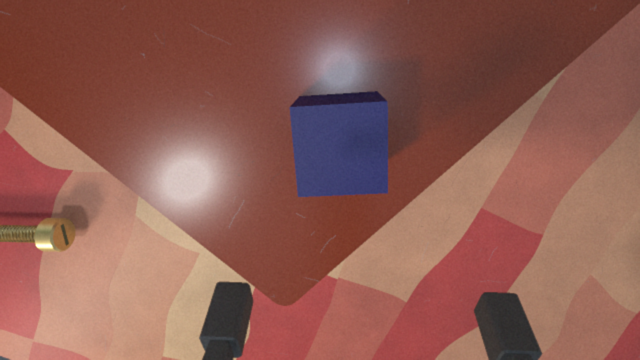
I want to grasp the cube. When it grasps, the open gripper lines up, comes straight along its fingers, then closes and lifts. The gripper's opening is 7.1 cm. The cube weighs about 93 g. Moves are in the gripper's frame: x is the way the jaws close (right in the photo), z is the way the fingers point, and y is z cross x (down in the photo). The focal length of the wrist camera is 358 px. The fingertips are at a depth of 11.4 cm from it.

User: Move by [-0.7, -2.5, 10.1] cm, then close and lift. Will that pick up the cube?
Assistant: No
